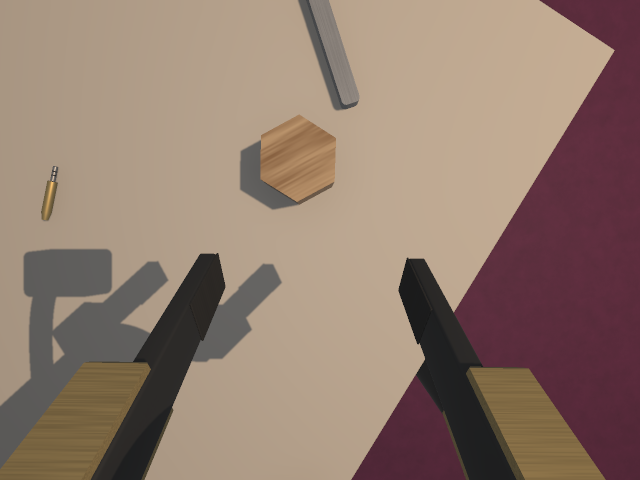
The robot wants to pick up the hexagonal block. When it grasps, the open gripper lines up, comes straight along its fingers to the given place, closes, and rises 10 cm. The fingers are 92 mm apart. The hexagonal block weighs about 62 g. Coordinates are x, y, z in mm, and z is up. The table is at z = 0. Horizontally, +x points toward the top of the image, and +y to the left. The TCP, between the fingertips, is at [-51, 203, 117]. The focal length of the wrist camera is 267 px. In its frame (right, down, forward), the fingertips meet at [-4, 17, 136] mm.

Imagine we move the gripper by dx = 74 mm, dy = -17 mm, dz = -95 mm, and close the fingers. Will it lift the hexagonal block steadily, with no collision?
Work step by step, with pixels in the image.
Open fingertips: [279, 164] and [386, 167]
Their height above the table: 22 mm
Way in: a finger hits the hexagonal block at [276, 184].
Answer: No

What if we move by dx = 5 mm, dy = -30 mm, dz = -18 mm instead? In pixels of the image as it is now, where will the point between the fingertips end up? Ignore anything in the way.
[364, 258]

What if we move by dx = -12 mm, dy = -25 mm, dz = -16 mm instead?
[356, 287]

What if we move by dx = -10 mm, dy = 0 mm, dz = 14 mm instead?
[312, 298]

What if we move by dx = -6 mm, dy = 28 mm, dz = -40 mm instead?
[271, 271]
